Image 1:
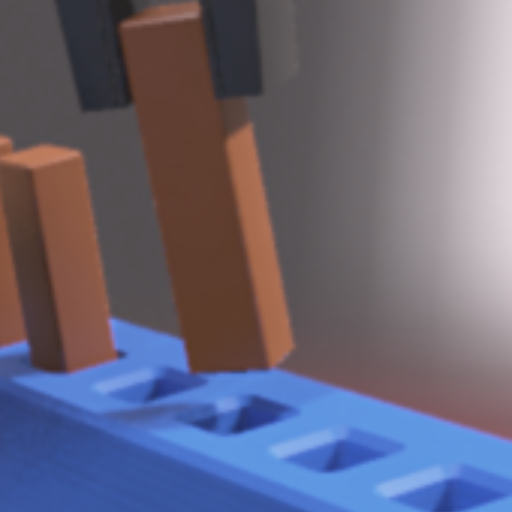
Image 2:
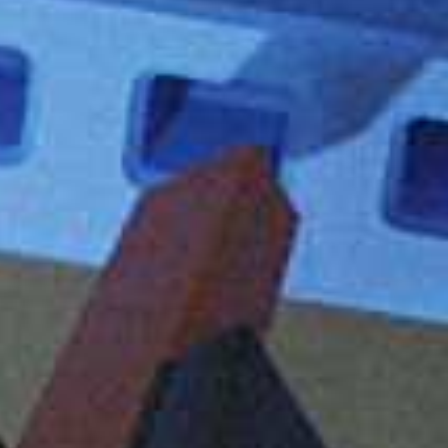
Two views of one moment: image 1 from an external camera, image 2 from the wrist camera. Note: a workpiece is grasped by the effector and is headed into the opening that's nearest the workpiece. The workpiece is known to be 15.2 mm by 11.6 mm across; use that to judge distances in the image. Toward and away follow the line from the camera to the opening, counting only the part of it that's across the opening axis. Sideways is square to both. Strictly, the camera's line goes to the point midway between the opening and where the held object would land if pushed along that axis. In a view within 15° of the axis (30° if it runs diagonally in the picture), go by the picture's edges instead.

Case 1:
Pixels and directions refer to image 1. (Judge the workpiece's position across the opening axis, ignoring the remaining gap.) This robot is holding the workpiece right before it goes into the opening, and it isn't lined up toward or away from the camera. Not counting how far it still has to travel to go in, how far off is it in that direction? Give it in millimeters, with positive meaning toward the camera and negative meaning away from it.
-4 mm
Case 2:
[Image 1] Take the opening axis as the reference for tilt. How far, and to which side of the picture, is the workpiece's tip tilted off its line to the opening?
2° to the right
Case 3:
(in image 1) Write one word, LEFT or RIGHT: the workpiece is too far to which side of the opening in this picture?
RIGHT
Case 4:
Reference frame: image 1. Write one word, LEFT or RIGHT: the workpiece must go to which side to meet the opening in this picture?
LEFT
